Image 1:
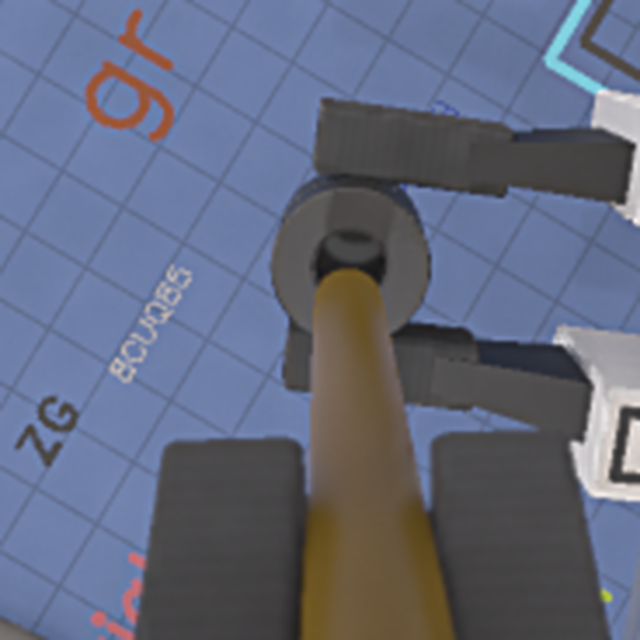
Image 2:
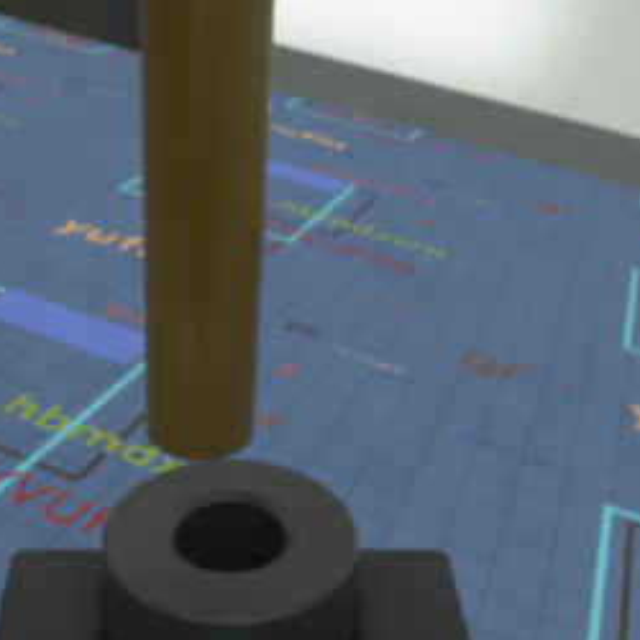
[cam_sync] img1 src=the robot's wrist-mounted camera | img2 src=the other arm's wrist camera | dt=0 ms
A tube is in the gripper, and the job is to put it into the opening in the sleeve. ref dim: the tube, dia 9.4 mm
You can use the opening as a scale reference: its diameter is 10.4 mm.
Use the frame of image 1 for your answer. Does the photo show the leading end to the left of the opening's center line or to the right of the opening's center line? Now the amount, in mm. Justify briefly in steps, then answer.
Leading end at (348, 302), opening at (350, 267)
Gap along the axis ≈ 11.1 mm
Pushed straight in, it lands at (348, 285)
Its miss has a component of 2.4 px left
Scale that way ≈ 6.86 px/mm
Offset = 2.4 / 6.86 = 0.3 mm
Final answer: left, 0.3 mm
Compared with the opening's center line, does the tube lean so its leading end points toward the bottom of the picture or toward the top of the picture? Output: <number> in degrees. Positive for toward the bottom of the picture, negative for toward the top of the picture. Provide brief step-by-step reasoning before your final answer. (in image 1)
Leading end at (348, 302)
50 mm back along its center line: (356, 402)
If it were straight, that would be at (345, 416)
The difference has a component of 13.3 px toward the top of the picture
At about 9.54 px/mm, that's 13.3 / 9.54 = 1.4 mm
Its rear end leans asin(1.4 / 50) = 2° that way, so its leading end points toward the bottom of the picture
Final answer: 2
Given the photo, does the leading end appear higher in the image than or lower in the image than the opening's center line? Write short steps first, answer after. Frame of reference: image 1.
Leading end at (348, 302), opening at (350, 267)
Gap along the axis ≈ 11.1 mm
Pushed straight in, it lands at (348, 285)
Its miss has a component of 17.5 px toward the bottom of the picture
Scale that way ≈ 6.72 px/mm
Offset = 17.5 / 6.72 = 2.6 mm
Final answer: lower
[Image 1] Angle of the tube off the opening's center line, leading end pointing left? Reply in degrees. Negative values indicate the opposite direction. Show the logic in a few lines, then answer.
Leading end at (348, 302)
50 mm back along its center line: (356, 402)
If it were straight, that would be at (345, 416)
The difference has a component of 11.0 px right
At about 9.87 px/mm, that's 11.0 / 9.87 = 1.1 mm
Its rear end leans asin(1.1 / 50) = 1° that way, so its leading end points left
Final answer: 1
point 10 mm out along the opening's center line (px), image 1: (350, 282)
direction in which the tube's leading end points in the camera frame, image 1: [-0.05, -0.11, 0.99]
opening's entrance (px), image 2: (230, 529)
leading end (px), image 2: (200, 428)
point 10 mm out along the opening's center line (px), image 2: (230, 438)
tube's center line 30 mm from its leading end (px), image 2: (206, 81)
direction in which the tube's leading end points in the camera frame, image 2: [-0.03, 0.87, 0.50]
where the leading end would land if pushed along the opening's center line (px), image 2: (201, 529)
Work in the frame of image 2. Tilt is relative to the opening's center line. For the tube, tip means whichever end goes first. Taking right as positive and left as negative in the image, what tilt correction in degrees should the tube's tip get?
2°
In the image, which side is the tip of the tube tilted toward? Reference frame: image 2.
Left
